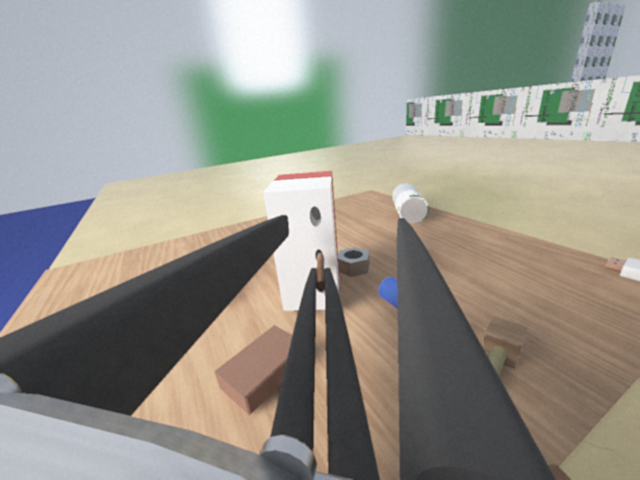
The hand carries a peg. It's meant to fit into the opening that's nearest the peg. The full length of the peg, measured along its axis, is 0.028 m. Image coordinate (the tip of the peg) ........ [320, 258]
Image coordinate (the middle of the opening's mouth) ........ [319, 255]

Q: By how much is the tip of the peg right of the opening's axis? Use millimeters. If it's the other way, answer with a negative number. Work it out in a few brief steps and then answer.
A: Tip at [320, 258], opening at [319, 255]
Gap along the axis ≈ 3.4 mm
Pushed straight in, it lands at [320, 255]
Its miss has a component of 1.7 px right
Scale that way ≈ 1.6 px/mm
Offset = 1.7 / 1.6 = 1.1 mm
Answer: 1.1

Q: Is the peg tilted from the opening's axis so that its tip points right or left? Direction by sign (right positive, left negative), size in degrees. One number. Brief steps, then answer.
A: Tip at [320, 258]
20 mm back along its center line: [320, 277]
If it were straight, that would be at [318, 275]
The difference has a component of 2.5 px right
At about 1.82 px/mm, that's 2.5 / 1.82 = 1.4 mm
Its tail end leans asin(1.4 / 20) = 4° that way, so its tip points left
Answer: -4

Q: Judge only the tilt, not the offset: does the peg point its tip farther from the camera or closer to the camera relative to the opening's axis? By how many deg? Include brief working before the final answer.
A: Tip at [320, 258]
20 mm back along its center line: [320, 277]
If it were straight, that would be at [318, 275]
The difference has a component of 1.8 px farther from the camera
At about 1.55 px/mm, that's 1.8 / 1.55 = 1.2 mm
Its tail end leans asin(1.2 / 20) = 3° that way, so its tip points closer to the camera
Answer: closer, 3 degrees

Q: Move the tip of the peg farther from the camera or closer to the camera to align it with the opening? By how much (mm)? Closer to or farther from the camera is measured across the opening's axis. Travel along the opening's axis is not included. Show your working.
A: Tip at [320, 258], opening at [319, 255]
Gap along the axis ≈ 3.4 mm
Pushed straight in, it lands at [320, 255]
Its miss has a component of 0.4 px closer to the camera
Scale that way ≈ 1.42 px/mm
Offset = 0.4 / 1.42 = 0.3 mm
Answer: farther, 0.3 mm

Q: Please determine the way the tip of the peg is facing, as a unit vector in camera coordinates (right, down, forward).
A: [0.00, -0.47, 0.88]
